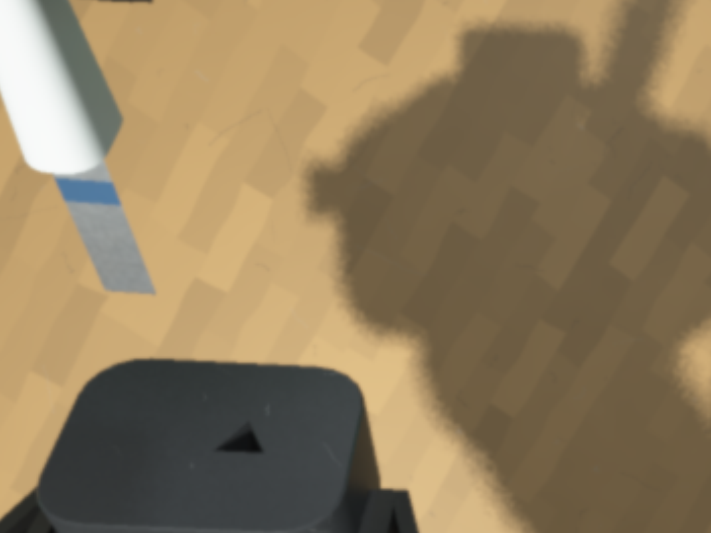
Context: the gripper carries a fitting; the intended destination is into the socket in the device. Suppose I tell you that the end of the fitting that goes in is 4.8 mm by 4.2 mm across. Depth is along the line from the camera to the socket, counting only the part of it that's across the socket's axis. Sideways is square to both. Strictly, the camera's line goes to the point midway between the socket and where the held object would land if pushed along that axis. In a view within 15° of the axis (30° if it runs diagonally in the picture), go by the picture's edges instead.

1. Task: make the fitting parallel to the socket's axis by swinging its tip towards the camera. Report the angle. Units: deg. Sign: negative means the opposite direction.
3.0

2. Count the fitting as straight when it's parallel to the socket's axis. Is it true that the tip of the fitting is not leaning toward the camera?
Yes

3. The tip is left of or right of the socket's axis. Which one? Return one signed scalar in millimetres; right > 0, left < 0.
-4.2

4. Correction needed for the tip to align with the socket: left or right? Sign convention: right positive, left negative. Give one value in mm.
4.2

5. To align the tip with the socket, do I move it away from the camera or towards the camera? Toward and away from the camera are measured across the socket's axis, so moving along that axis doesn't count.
Away

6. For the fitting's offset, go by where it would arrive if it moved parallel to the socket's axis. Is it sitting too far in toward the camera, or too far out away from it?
Too far in toward the camera

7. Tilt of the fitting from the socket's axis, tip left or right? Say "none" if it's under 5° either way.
none

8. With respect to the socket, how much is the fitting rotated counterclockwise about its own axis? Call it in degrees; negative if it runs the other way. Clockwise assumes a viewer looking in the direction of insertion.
0.0

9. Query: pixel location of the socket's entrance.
(241, 440)

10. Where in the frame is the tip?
(135, 283)

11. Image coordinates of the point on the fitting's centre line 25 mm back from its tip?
(23, 11)

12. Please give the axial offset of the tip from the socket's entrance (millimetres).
25.2 mm

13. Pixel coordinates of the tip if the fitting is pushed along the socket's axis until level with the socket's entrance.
(210, 461)

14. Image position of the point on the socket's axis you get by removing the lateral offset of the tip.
(175, 261)

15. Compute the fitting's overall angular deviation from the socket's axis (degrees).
3.0°
